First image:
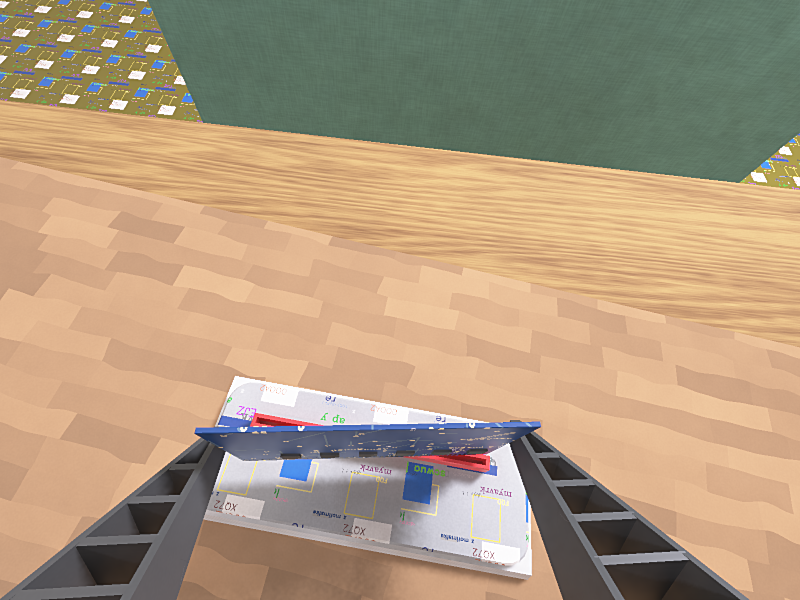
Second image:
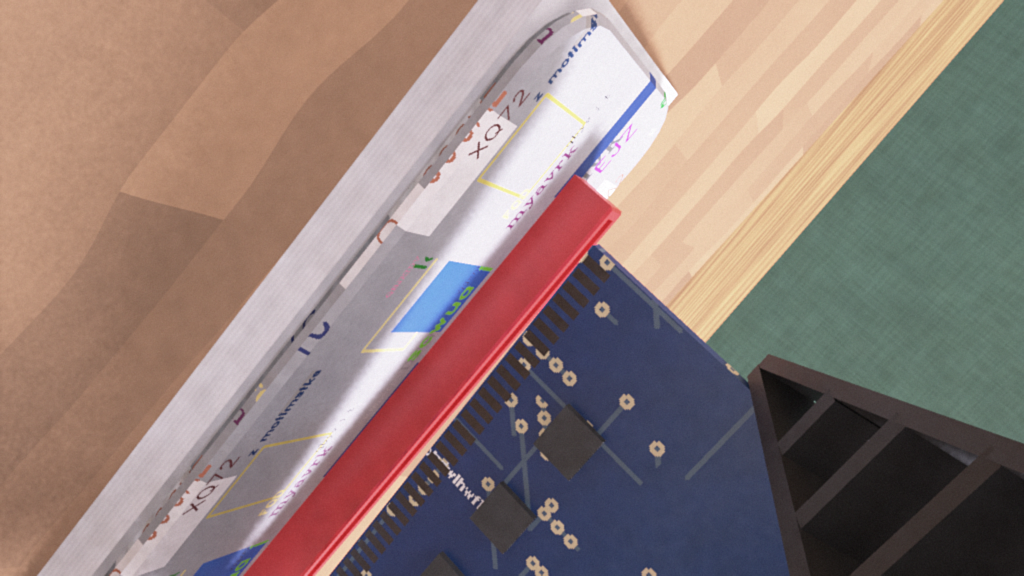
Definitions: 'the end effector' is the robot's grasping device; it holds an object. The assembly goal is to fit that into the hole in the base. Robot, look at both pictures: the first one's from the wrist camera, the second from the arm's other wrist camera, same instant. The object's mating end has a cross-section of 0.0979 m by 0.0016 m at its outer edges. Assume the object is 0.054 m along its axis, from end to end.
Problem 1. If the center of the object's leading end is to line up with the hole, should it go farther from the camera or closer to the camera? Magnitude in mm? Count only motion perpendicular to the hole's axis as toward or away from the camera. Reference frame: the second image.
Farther, 5.4 mm
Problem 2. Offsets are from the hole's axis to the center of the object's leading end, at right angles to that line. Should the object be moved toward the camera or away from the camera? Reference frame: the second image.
away from the camera
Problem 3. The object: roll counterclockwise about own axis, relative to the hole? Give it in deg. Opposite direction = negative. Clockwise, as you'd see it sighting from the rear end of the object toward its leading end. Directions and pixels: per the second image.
11
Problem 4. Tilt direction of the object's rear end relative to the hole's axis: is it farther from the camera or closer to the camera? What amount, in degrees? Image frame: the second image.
0°
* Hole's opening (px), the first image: [370, 441]
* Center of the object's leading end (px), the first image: [369, 455]
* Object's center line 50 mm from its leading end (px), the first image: [376, 429]
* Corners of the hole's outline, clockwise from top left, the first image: [261, 417], [482, 458], [482, 464], [259, 423]
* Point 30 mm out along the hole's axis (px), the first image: [372, 425]
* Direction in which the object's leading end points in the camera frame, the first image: [-0.11, 0.50, 0.86]
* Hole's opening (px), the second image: [386, 485]
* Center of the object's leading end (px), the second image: [379, 514]
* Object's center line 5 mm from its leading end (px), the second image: [403, 541]
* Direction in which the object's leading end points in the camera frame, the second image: [-0.69, -0.67, 0.28]
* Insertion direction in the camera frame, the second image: [-0.70, -0.66, 0.28]
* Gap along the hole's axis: 3.5 mm
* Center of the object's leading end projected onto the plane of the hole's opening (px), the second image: [362, 495]
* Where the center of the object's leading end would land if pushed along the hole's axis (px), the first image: [369, 456]
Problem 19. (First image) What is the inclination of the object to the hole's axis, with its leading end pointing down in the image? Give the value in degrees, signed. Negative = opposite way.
0
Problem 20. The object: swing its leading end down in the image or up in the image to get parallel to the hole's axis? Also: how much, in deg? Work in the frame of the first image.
0°
